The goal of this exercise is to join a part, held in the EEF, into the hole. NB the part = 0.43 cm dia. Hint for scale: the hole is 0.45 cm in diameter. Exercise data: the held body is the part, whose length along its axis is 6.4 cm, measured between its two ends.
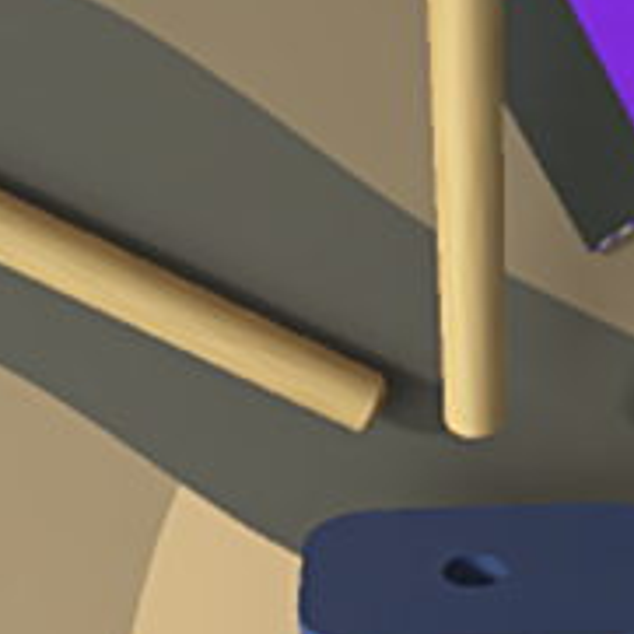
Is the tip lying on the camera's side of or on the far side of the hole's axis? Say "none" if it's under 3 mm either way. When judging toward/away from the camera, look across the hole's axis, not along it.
Far side
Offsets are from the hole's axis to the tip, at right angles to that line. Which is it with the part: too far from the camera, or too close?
Too far from the camera, 8.2 mm.
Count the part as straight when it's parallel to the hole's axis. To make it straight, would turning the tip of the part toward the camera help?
Yes
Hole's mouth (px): (473, 570)
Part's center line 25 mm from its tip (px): (466, 71)
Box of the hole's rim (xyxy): [441, 554, 505, 587]
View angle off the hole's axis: 60°
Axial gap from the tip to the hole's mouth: 0.68 cm
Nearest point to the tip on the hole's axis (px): (471, 481)
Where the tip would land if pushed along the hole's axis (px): (478, 513)
